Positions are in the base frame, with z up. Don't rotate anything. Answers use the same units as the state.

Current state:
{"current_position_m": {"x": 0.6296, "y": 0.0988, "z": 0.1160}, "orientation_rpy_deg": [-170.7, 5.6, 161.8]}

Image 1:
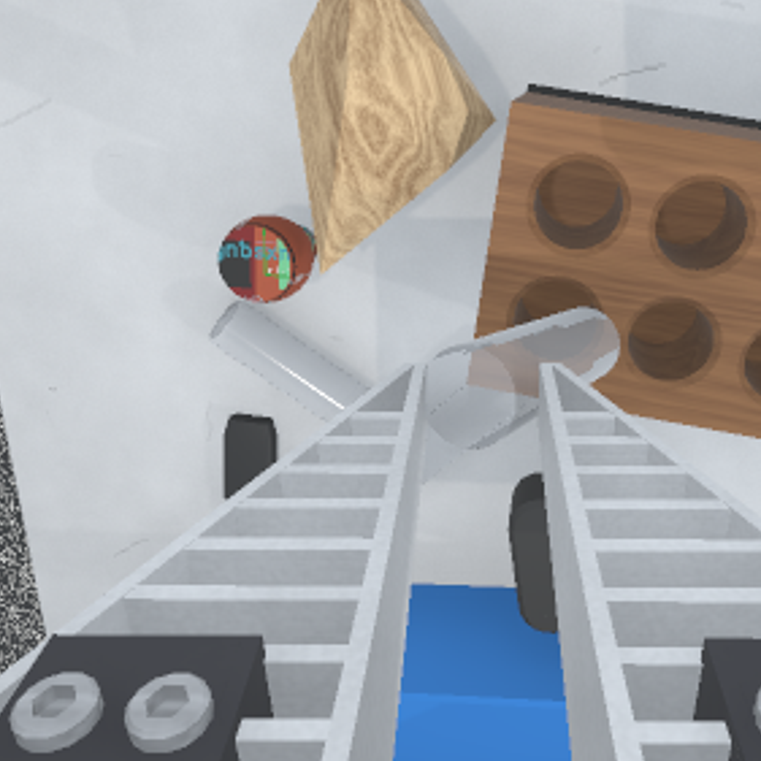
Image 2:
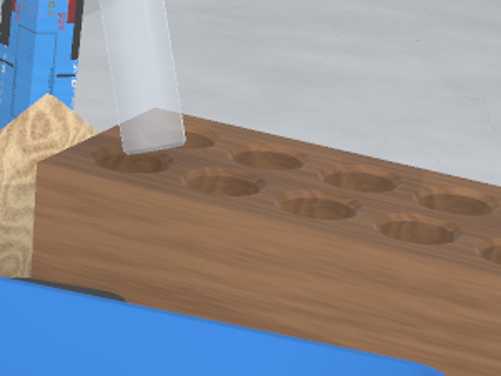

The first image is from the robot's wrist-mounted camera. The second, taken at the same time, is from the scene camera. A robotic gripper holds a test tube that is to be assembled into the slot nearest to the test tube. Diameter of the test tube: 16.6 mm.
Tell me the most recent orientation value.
[-170.7, 5.6, 161.8]
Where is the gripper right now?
{"x": 0.6296, "y": 0.0988, "z": 0.1160}
